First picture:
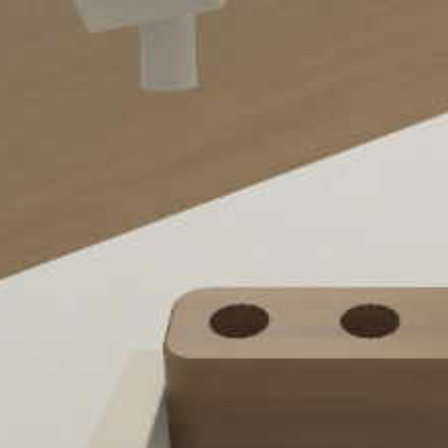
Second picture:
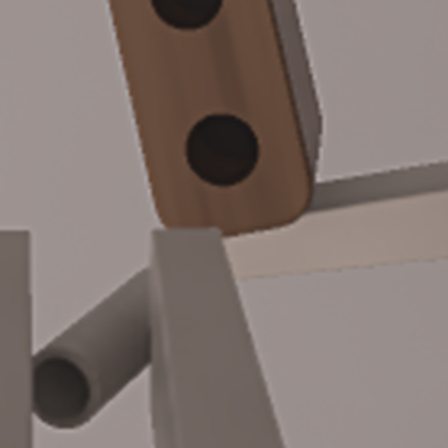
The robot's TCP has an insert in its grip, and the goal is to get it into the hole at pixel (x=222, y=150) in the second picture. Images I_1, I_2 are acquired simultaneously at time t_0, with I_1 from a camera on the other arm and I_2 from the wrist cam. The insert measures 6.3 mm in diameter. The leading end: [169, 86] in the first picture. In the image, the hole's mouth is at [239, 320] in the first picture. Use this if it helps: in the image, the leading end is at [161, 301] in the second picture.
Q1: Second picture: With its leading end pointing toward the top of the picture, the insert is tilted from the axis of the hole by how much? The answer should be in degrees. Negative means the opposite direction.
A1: 3

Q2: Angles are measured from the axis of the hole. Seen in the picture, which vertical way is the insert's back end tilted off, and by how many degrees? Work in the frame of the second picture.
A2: Down, 3°

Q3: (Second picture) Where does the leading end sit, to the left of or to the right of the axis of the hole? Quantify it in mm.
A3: 3.4 mm left

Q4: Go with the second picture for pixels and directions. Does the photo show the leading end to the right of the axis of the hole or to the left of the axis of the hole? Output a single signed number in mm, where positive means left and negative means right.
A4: 3.4

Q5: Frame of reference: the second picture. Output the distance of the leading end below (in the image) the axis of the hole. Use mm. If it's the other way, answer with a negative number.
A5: 8.5

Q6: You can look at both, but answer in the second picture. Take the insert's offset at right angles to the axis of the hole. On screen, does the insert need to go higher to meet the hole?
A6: Yes

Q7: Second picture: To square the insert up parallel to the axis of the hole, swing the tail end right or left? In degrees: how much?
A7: 13° right

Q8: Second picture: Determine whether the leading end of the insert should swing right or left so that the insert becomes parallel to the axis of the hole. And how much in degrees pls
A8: 13° left
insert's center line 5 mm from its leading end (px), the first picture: [167, 43]
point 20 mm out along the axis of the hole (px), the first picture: [232, 173]
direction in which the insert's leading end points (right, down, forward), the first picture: [0.01, 0.99, 0.14]
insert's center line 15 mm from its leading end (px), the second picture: [101, 353]
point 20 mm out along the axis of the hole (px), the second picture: [207, 185]
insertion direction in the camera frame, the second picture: [0.16, 0.03, 0.99]
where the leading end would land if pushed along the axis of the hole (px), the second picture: [188, 235]
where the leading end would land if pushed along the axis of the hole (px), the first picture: [182, 296]

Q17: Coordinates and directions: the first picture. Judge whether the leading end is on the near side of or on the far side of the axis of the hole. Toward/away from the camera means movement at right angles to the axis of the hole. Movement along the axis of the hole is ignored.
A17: far side

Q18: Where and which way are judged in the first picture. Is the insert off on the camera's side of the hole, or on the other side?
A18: the other side
